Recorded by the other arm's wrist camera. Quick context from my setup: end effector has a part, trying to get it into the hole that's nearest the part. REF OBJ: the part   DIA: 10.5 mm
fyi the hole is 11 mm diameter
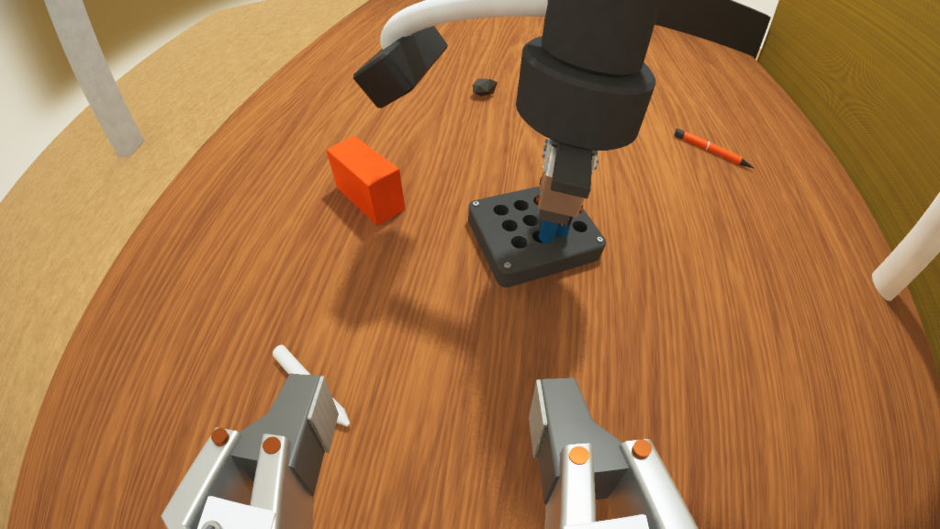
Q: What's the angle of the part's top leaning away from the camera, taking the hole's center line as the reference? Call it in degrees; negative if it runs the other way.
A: -2

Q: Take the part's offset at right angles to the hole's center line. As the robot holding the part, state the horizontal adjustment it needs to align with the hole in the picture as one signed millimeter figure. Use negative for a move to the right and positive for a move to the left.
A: +4 mm
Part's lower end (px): [546, 237]
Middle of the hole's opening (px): [540, 236]
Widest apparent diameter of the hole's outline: 16 px
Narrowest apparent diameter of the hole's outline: 12 px
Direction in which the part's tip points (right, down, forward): [0.00, 0.56, 0.83]

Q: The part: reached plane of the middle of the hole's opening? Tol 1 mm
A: Yes
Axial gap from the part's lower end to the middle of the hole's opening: 0 mm
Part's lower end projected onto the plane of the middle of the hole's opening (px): [546, 237]
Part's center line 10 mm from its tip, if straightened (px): [548, 227]
